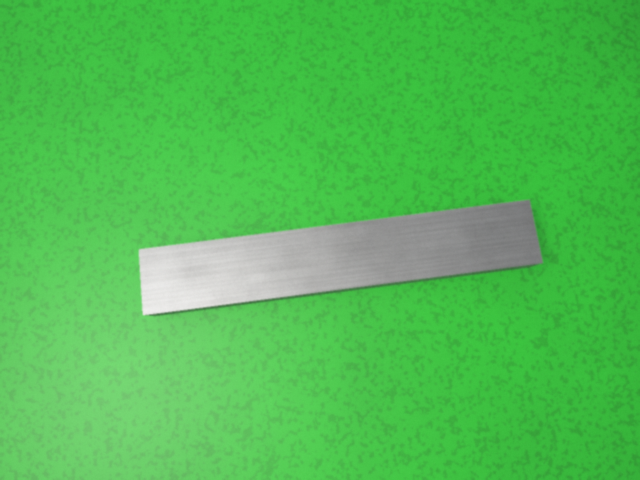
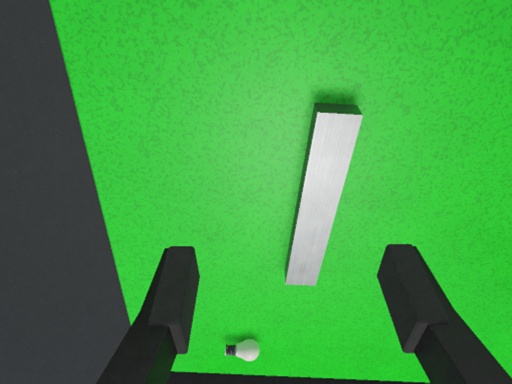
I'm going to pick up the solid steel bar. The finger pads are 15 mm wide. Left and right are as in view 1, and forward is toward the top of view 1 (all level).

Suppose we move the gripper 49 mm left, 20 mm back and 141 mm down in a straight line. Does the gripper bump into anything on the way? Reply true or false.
true
